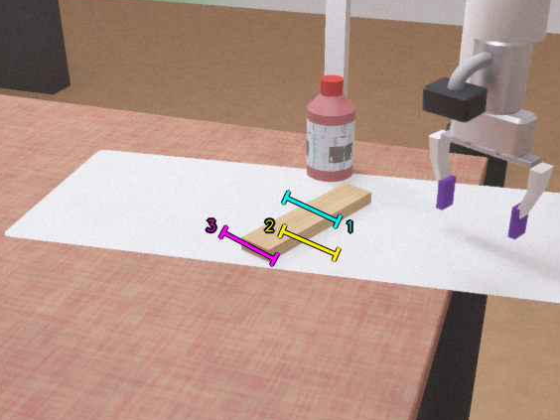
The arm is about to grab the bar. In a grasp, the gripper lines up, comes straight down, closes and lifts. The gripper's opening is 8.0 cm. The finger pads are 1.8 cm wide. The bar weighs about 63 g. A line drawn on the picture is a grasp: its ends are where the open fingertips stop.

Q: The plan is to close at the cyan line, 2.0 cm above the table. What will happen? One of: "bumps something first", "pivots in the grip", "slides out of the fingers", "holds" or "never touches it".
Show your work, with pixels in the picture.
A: Open fingertips: (285, 197) and (337, 221)
Way in: clear.
Between the pads: nothing. They close 0.6 cm short of it.
Answer: never touches it
